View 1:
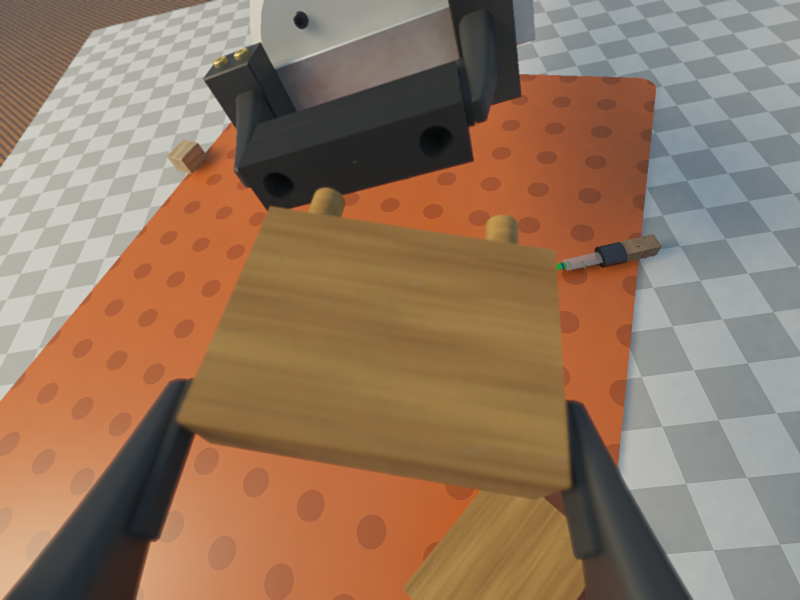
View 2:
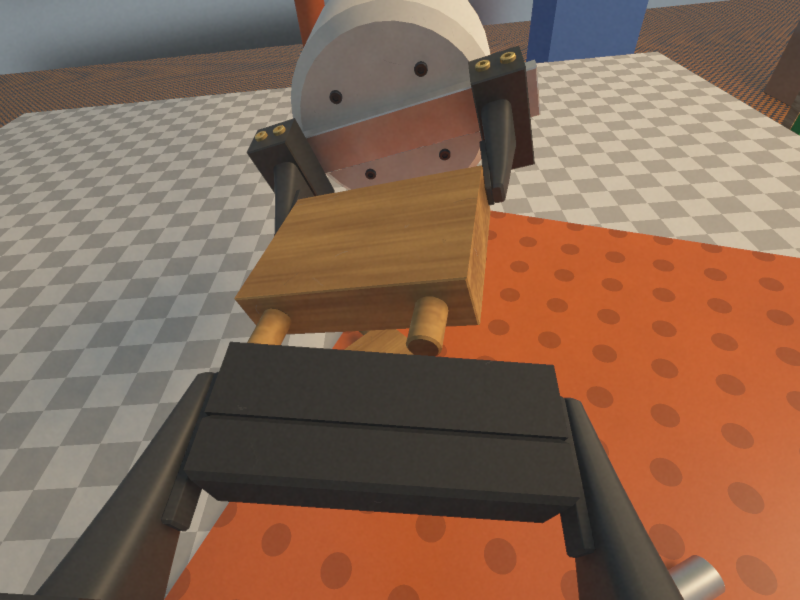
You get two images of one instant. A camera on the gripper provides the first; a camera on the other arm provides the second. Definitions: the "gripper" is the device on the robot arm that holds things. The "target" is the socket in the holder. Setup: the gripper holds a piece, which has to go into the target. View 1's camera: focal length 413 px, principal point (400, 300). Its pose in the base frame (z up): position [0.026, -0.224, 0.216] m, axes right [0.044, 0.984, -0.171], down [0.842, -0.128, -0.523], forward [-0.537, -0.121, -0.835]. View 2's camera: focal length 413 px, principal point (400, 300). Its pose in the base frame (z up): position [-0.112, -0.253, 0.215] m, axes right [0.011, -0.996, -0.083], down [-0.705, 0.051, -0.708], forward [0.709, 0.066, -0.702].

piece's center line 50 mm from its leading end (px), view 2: (381, 226)
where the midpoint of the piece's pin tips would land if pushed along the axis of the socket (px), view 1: (415, 186)
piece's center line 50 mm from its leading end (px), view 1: (382, 396)
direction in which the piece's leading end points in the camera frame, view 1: [0.15, -0.84, 0.53]
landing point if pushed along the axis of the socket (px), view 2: (327, 392)
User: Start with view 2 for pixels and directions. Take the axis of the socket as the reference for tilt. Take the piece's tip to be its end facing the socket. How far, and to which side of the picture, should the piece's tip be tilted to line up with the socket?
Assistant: 9° to the right
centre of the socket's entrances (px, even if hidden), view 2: (391, 373)
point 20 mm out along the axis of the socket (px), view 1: (345, 214)
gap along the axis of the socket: 10.7 mm
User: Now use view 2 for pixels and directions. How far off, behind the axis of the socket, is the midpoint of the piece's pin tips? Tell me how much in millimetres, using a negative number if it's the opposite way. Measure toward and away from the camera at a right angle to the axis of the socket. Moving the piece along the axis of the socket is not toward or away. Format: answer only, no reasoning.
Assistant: 12.2
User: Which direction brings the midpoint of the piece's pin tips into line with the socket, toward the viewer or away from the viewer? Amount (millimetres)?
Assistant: toward, 12.2 mm
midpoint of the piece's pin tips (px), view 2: (334, 351)
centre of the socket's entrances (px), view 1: (353, 165)
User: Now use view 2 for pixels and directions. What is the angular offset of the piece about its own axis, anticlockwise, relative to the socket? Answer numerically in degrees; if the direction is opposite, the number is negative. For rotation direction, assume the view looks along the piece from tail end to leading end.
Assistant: -22
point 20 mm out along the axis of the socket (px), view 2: (396, 297)
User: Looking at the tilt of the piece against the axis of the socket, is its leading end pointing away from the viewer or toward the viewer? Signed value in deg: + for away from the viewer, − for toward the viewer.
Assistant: -3
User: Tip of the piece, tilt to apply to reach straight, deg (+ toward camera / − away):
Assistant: -3°
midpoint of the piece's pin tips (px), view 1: (415, 211)
